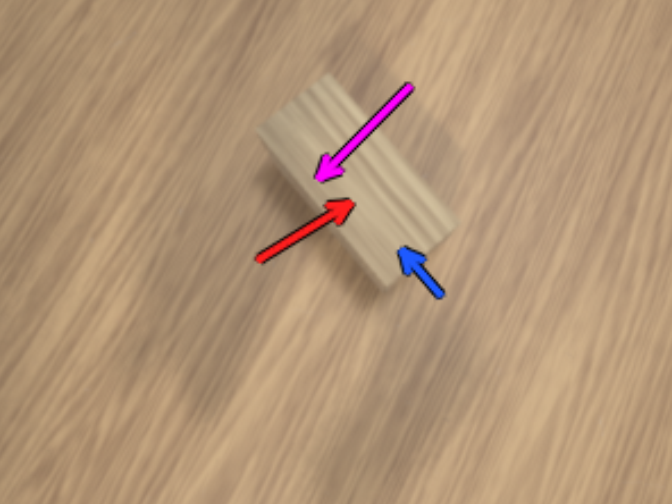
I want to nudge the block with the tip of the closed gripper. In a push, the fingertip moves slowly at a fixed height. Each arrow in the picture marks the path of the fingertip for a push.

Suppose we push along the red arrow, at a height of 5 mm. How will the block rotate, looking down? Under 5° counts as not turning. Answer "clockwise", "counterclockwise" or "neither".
neither
